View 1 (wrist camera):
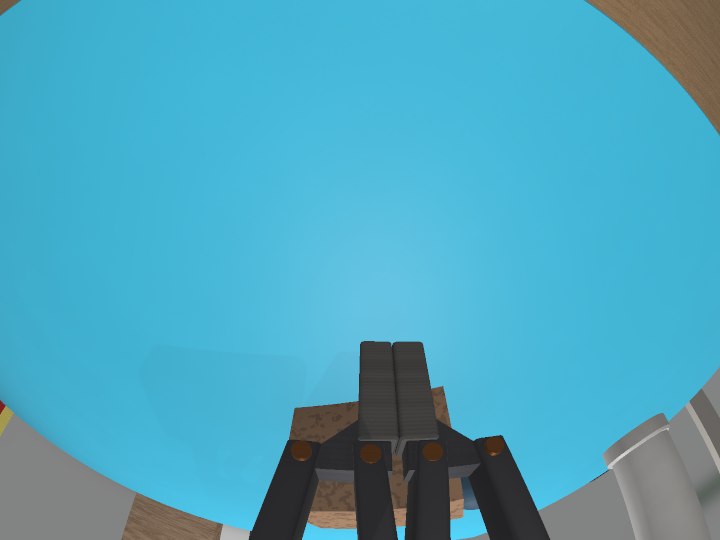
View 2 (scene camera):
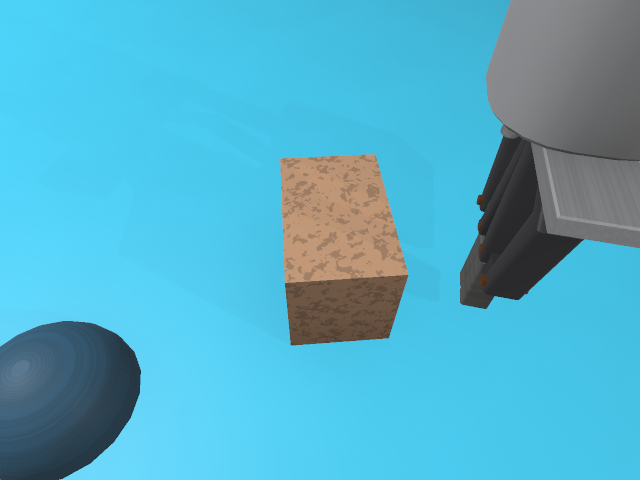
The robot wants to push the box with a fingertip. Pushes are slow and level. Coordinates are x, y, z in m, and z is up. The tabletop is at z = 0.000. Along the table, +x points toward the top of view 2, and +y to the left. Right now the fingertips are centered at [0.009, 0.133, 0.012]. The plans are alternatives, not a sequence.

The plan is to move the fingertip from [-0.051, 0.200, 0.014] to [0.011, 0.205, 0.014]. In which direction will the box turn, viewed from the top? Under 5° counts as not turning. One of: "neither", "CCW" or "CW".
CW

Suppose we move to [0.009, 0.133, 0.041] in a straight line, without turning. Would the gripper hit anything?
No.

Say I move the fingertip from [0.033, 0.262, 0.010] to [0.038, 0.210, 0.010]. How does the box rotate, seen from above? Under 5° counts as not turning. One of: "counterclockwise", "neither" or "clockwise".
clockwise

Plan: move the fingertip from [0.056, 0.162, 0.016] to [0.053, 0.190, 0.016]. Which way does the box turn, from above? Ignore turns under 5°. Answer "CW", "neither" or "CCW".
CCW

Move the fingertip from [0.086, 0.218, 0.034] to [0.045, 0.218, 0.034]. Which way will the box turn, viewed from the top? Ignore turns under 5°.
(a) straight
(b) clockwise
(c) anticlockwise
c

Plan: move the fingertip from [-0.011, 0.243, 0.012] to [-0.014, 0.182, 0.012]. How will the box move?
It slides, and turns counterclockwise by about 55° (seen from above).

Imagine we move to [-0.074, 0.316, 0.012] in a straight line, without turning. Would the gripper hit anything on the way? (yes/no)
yes
